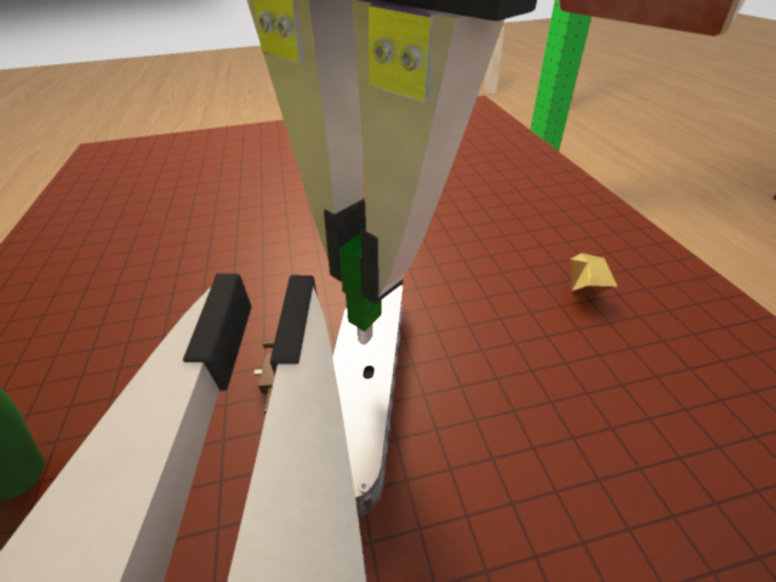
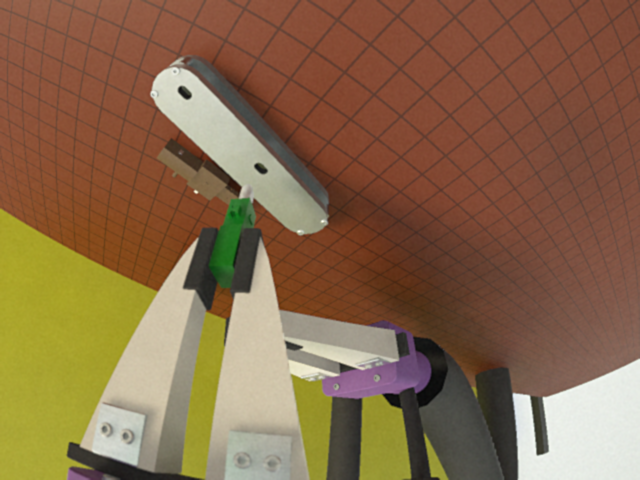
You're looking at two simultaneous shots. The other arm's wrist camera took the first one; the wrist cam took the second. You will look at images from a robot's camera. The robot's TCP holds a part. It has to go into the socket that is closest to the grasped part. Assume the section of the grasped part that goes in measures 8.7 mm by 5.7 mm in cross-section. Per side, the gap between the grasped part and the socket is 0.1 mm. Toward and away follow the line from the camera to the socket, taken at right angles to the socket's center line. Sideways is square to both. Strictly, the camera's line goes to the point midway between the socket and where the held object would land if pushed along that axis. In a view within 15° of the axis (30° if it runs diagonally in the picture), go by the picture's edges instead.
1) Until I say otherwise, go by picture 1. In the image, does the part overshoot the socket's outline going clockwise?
Yes.
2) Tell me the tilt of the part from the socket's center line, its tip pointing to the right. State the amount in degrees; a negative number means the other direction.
-3
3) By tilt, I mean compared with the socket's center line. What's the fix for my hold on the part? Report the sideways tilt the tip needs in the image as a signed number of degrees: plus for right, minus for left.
3°
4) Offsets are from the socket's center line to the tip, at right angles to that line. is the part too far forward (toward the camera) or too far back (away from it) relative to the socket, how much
too far back, 3 mm
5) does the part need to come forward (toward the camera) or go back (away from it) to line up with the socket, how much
forward, 3 mm
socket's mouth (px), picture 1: [368, 372]
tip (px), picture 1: [365, 340]
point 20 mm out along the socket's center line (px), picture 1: [365, 344]
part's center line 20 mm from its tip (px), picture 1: [364, 309]
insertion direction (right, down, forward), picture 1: [0.04, 0.74, 0.67]
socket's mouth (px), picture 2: [260, 168]
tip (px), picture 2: [248, 188]
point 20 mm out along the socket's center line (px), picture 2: [253, 192]
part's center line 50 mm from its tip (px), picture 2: [228, 268]
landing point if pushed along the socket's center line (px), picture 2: [256, 165]
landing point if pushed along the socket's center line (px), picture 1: [368, 367]
